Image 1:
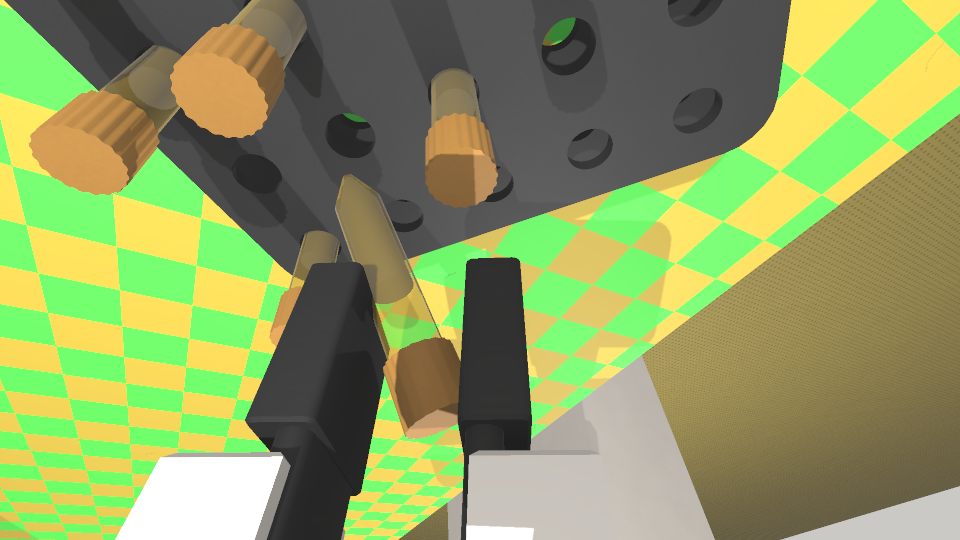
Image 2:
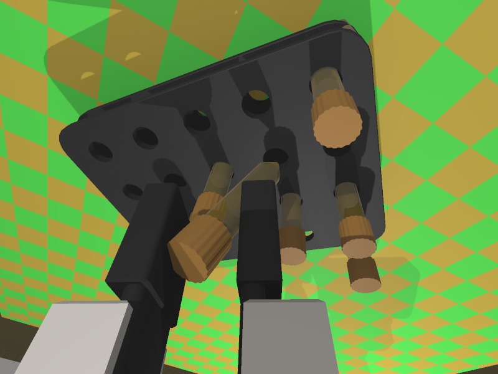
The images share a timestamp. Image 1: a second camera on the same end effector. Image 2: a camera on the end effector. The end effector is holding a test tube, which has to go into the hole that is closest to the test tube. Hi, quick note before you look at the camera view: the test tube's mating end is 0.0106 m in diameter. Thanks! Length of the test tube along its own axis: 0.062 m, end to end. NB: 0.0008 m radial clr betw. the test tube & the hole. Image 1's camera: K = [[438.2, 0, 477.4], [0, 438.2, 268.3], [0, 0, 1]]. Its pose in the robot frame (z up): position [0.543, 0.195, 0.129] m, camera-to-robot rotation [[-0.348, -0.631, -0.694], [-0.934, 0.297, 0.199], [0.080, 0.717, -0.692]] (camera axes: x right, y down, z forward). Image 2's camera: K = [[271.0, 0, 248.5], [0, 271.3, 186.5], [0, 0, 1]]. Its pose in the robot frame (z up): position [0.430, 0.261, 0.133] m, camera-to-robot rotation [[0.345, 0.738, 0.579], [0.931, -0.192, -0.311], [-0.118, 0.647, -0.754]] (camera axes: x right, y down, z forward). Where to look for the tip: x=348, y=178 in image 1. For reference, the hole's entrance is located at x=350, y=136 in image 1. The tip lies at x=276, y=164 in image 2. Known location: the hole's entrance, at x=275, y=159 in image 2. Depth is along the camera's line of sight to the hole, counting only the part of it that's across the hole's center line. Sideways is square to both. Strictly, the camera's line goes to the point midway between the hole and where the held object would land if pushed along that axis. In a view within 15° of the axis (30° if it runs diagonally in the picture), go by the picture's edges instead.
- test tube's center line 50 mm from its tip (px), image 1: x=418, y=357
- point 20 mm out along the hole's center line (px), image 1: x=339, y=183
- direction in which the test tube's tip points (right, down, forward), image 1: [-0.41, -0.76, 0.51]
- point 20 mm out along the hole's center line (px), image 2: x=273, y=187
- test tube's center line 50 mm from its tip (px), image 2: x=211, y=234
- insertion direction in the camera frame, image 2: [0.12, -0.65, 0.75]
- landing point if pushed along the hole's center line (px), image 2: x=277, y=150
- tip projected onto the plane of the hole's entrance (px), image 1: x=353, y=153

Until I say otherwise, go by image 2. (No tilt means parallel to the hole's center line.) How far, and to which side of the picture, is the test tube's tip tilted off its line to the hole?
19.4° to the right

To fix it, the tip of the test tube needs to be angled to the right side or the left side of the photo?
It needs to be angled to the left side.

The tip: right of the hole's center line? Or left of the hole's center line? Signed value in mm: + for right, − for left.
0.2

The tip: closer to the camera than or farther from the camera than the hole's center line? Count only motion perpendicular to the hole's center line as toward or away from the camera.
closer

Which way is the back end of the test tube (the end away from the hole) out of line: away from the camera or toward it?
Toward it

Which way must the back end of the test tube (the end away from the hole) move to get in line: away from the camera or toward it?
Away from the camera

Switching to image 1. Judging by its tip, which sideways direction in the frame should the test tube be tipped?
Right

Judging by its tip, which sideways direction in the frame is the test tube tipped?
Left
